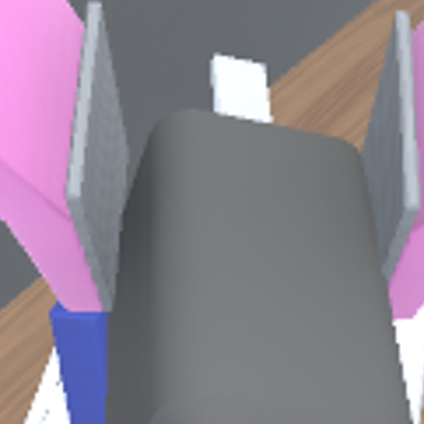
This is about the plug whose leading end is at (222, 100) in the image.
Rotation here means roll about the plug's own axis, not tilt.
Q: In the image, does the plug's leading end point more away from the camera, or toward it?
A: Away
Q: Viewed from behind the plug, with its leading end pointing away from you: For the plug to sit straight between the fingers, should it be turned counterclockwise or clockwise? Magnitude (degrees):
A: 17° counterclockwise
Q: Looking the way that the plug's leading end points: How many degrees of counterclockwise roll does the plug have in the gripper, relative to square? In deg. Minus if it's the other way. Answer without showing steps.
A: -17
